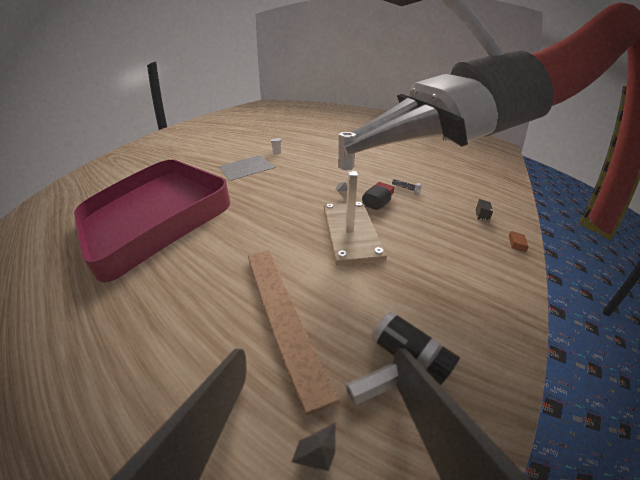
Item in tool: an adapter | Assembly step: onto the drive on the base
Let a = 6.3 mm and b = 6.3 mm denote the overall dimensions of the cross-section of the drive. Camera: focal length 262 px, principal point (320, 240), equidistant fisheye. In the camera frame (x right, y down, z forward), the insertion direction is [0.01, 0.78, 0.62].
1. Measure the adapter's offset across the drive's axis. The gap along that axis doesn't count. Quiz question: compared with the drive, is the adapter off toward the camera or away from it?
Away from it
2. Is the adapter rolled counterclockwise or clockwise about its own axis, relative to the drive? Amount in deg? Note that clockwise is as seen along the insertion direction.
Hard to tell from this view: probably between 14° clockwise and 16° counterclockwise. A closer look or another angle would help.
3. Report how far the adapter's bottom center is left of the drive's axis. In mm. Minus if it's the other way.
5
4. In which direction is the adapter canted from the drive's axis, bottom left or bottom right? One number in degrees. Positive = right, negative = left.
0
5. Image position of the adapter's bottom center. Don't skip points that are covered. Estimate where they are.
(346, 167)
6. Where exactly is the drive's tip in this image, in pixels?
(352, 173)
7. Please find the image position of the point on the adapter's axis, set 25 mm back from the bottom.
(347, 137)
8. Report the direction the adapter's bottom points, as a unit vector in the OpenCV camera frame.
[0.01, 0.78, 0.62]
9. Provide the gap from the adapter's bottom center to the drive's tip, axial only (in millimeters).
0 mm
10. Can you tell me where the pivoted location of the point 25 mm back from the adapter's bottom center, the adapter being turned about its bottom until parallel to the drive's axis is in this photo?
(347, 137)
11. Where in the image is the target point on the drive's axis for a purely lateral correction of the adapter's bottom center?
(352, 173)
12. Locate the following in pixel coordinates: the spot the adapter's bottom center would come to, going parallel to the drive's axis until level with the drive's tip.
(346, 167)
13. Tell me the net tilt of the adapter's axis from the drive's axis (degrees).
0°
